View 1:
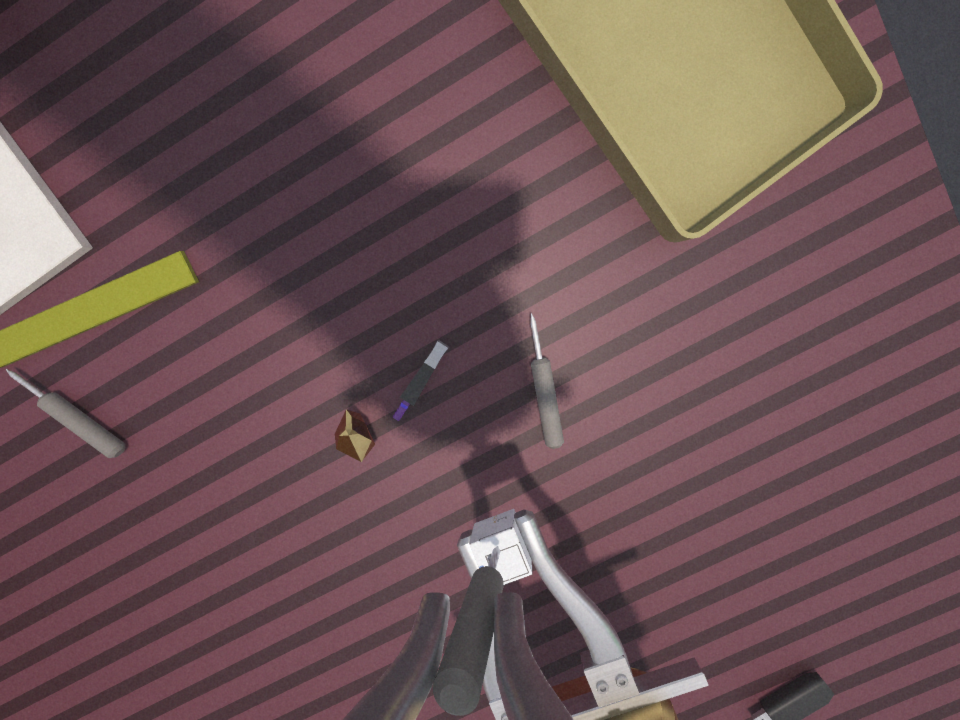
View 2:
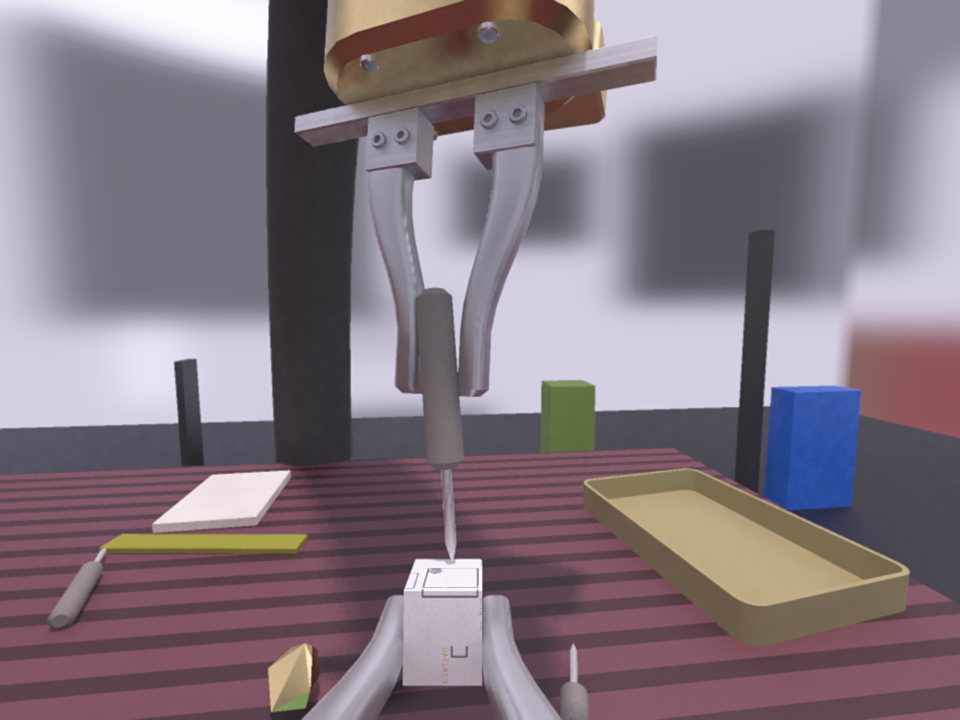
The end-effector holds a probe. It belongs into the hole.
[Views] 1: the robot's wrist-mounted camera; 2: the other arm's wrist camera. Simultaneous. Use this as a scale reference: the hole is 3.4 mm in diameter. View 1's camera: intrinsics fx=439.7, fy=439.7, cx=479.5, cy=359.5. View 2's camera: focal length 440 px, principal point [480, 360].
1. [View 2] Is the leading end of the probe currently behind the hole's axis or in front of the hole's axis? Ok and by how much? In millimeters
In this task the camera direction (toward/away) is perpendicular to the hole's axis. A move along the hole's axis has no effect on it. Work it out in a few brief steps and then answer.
View 2: leading end at [452, 560], hole at [435, 570]
View 1: leading end at [497, 546], hole at [491, 558]
Let g be the gap along the axis, d the offset away from view 2's camera, and s the offset to the right in view 2
s ≈ 4.3 mm
In view 2 it looks 2.3 mm out along the axis: 0.93 g + 0.37 d - 0.01 s = 2.3
In view 1 it looks -4.4 mm out along the axis: 0.42 g - 0.75 d - 0.5 s = -4.4
Solving: g = 1.1 mm, d = 3.6 mm
=> 3.6 mm behind
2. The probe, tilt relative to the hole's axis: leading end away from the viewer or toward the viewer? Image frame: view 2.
toward
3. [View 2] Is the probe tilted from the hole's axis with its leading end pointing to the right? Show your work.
Leading end at [452, 560]
50 mm back along its center line: [439, 372]
If it were straight, that would be at [453, 372]
The difference has a component of 13.6 px to the left
At about 3.66 px/mm, that's 13.6 / 3.66 = 3.7 mm
Its tail end leans asin(3.7 / 50) = 4° that way, so its leading end points to the right
=> yes
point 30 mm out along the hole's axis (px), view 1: [486, 603]
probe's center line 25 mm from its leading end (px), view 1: [488, 580]
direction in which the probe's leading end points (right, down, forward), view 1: [0.16, -0.01, 0.99]
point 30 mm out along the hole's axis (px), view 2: [436, 452]
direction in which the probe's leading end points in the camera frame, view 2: [0.08, 0.99, -0.09]
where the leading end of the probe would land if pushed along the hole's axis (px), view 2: [452, 564]
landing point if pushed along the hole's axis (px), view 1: [498, 545]
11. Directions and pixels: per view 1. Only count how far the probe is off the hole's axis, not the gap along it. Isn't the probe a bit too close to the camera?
Yes
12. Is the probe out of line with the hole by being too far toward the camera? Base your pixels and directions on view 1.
Yes
